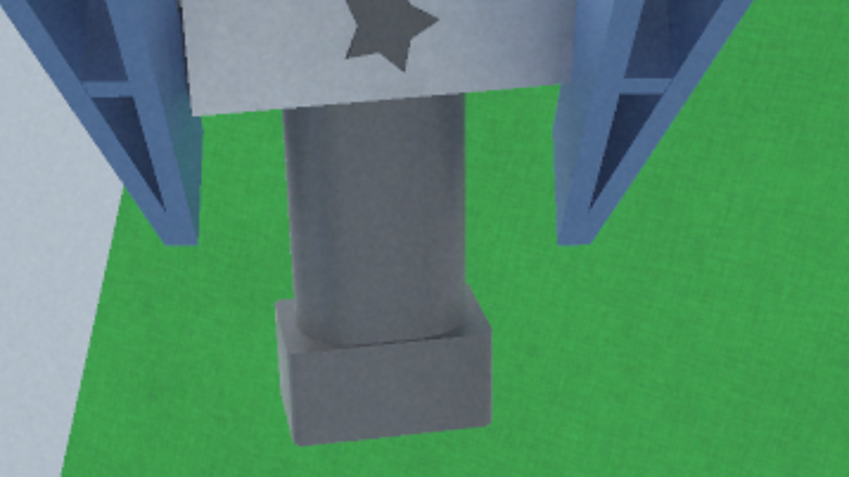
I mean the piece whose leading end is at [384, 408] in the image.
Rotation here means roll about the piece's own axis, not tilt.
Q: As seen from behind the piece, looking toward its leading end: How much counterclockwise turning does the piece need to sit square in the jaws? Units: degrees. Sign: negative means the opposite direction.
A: -10
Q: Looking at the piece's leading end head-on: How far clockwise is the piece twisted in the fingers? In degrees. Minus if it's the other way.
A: 10
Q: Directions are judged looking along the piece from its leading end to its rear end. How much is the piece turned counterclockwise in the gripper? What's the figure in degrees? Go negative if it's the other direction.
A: -10
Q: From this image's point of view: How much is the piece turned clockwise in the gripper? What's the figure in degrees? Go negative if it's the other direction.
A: -10
